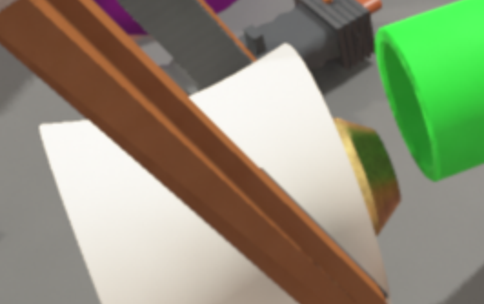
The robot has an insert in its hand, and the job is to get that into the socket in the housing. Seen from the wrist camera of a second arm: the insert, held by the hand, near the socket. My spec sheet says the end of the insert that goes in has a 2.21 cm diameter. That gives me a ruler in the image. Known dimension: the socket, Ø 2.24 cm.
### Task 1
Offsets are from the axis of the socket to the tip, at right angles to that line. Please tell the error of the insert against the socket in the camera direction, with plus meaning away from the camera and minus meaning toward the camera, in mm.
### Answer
+8 mm
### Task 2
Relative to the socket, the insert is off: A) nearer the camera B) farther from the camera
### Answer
B
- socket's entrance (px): (405, 106)
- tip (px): (385, 165)
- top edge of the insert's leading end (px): (371, 128)
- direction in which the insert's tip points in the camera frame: [0.89, -0.34, 0.30]
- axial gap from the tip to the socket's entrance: 5 mm
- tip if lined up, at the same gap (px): (376, 116)
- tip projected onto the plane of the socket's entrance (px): (413, 155)
